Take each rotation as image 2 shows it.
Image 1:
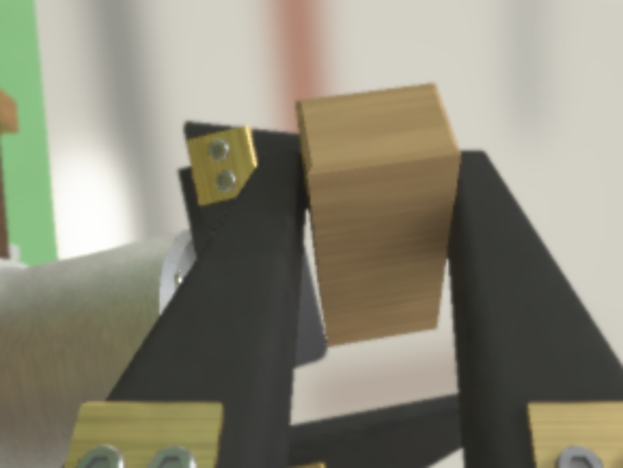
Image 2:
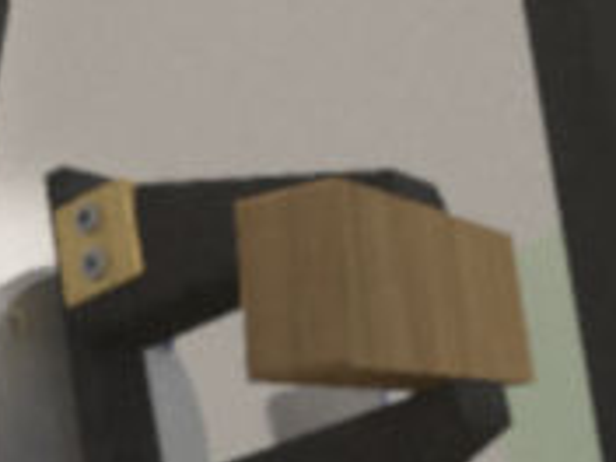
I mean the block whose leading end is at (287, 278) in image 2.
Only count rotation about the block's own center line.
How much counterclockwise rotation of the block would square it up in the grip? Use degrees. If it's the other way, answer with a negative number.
11
